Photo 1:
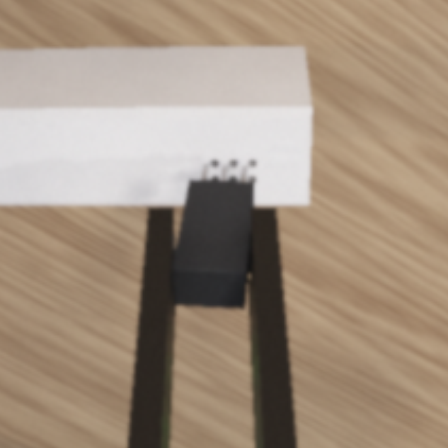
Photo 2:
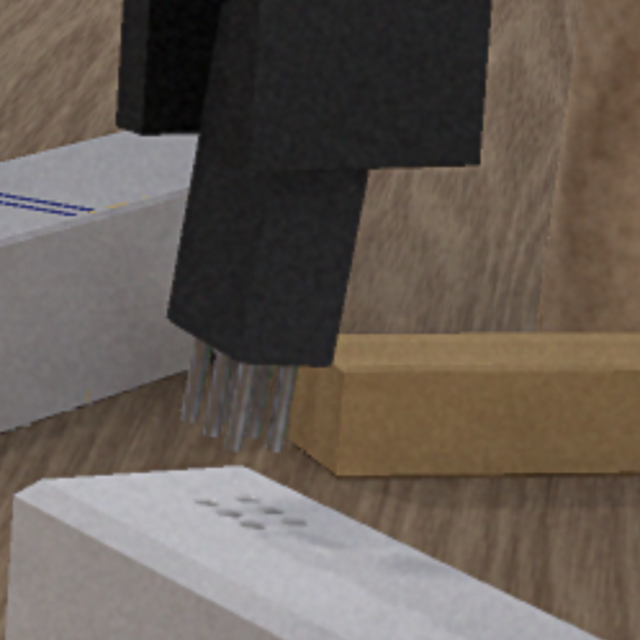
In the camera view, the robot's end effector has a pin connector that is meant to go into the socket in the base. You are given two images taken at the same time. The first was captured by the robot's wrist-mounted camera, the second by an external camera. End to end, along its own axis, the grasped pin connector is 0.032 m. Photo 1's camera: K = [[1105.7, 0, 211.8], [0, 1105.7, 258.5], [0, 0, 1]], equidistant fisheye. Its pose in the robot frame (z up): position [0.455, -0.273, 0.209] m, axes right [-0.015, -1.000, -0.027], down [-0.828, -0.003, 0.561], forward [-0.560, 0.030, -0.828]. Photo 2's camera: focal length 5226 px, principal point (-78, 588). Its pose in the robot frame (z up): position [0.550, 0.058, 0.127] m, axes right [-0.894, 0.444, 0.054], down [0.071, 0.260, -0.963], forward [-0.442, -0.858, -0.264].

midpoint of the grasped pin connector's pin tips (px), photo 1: (225, 175)
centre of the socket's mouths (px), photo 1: (233, 172)
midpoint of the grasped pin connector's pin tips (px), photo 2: (231, 435)
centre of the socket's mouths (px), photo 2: (251, 511)
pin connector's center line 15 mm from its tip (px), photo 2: (267, 241)
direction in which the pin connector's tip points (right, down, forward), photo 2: [-0.16, 0.95, 0.28]
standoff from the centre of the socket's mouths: 6.5 mm
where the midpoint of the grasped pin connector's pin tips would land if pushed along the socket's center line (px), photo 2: (225, 518)
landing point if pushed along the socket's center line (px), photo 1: (225, 158)
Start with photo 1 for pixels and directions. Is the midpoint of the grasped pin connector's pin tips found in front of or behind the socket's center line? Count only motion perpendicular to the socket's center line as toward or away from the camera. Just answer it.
in front
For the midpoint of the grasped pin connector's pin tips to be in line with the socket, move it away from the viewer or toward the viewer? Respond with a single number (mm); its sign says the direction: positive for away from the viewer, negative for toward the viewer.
3.0
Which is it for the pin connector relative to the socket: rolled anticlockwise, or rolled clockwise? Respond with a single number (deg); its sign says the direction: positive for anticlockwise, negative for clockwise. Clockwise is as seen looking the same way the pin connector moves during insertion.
-1
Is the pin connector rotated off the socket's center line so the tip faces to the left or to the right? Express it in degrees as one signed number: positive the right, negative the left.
4
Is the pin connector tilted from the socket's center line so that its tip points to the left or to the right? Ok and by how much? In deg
right, 4°
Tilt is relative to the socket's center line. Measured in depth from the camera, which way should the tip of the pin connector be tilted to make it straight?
Away from the camera
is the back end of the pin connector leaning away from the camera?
yes
